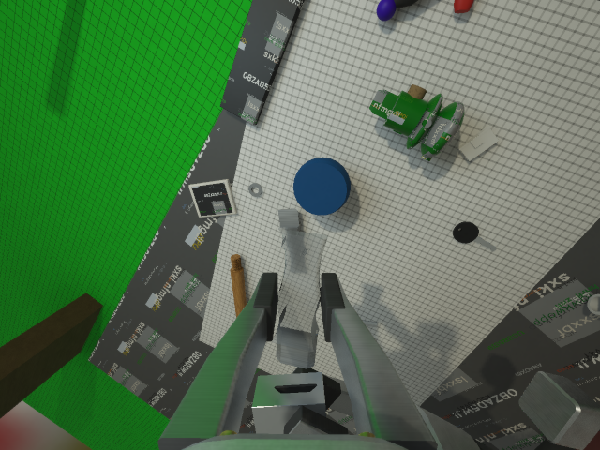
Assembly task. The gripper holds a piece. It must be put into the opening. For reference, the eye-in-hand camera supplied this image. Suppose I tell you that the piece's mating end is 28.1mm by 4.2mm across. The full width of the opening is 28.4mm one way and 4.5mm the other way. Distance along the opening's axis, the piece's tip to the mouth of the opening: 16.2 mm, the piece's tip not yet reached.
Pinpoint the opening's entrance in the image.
x=295, y=388
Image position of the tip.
x=294, y=363
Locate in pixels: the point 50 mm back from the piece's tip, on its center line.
x=299, y=300
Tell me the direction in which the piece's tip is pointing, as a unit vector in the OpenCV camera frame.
[-0.08, 0.97, 0.25]
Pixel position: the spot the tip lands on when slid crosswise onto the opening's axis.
x=293, y=370
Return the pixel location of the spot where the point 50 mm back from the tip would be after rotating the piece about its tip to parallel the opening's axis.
x=288, y=301
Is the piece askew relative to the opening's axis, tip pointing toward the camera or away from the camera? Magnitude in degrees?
toward, 1 deg
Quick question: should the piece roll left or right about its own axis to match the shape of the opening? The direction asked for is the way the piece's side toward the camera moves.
right
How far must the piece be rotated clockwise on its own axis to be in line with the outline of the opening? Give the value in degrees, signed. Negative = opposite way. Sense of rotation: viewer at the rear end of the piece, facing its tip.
-12
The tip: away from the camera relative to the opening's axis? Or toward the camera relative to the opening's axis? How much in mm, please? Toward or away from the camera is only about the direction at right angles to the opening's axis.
away, 5 mm
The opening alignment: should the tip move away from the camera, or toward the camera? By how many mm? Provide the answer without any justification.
toward, 5 mm
